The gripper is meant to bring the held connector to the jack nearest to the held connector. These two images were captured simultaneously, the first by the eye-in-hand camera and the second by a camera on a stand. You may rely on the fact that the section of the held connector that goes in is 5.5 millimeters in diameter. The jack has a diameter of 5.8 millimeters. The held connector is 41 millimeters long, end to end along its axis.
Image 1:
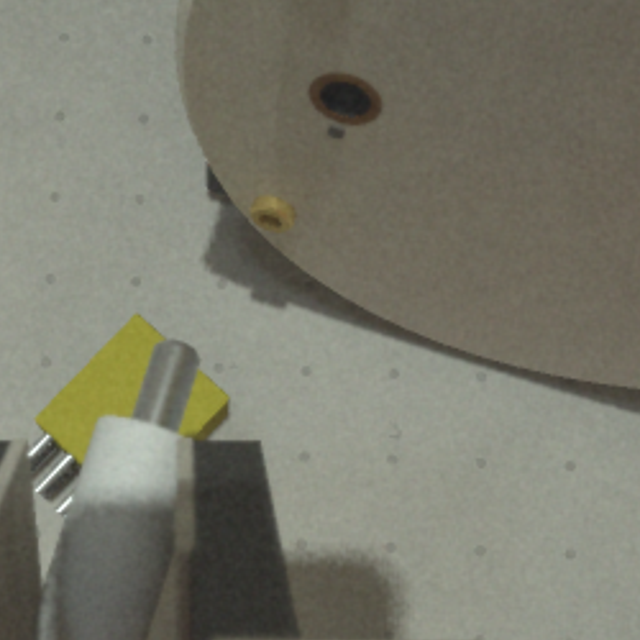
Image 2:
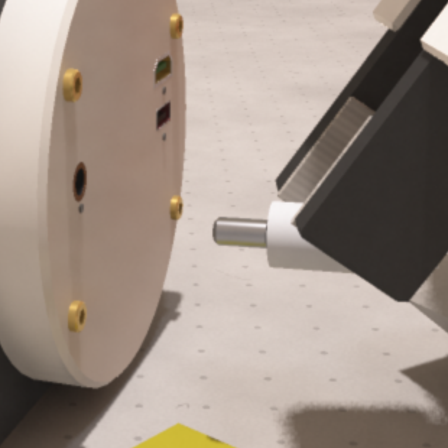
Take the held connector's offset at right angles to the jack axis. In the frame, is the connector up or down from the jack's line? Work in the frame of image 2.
It's down from the line in the frame.
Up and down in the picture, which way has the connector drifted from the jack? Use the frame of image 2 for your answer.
Down
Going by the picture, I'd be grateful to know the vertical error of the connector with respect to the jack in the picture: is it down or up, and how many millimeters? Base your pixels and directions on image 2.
Down, 7.2 mm
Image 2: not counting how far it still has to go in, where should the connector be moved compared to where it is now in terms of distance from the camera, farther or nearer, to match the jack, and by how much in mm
farther, 7.2 mm
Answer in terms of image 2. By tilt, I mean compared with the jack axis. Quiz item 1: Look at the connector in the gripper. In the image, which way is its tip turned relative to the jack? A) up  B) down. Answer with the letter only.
B
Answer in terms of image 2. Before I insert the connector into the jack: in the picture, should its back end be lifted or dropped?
Dropped
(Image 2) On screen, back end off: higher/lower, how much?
Higher, 2°
